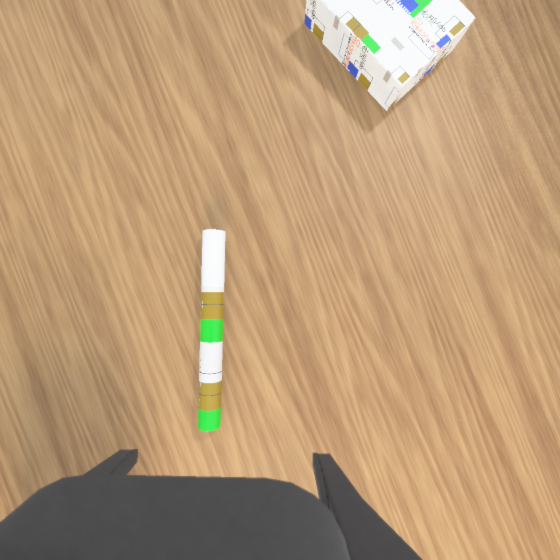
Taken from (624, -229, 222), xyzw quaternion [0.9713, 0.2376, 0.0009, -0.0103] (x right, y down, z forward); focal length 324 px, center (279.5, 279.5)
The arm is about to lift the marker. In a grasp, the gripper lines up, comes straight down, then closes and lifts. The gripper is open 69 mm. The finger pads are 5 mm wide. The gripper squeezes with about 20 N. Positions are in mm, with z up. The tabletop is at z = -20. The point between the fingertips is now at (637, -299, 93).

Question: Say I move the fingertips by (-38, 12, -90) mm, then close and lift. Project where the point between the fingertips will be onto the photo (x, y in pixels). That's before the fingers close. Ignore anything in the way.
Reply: (204, 345)

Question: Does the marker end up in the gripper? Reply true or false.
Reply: false

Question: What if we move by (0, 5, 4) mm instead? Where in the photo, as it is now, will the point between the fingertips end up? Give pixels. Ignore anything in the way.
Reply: (230, 449)

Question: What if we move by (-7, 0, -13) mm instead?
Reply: (216, 434)
